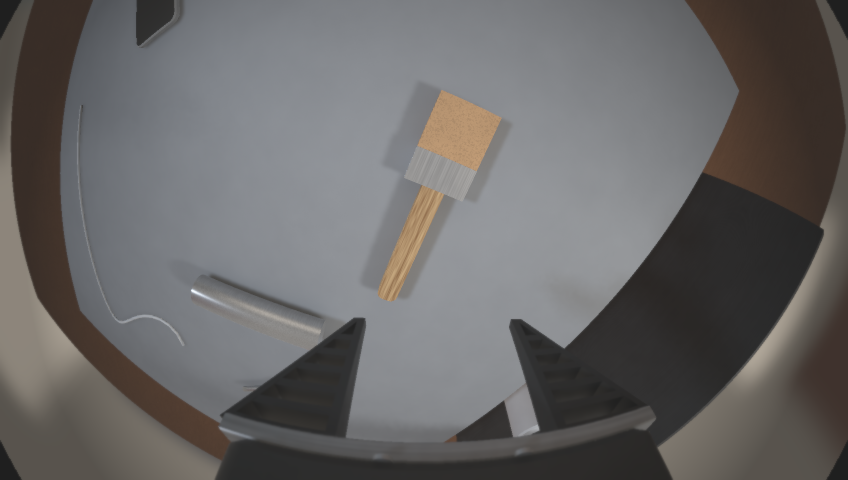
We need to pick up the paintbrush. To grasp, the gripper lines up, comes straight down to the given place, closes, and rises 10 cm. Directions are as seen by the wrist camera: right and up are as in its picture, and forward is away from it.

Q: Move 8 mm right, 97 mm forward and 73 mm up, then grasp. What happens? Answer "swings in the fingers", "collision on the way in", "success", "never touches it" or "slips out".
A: never touches it

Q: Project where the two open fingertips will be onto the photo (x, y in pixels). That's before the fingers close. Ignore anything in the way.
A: (402, 187) and (483, 190)

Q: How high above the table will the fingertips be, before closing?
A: 16 mm
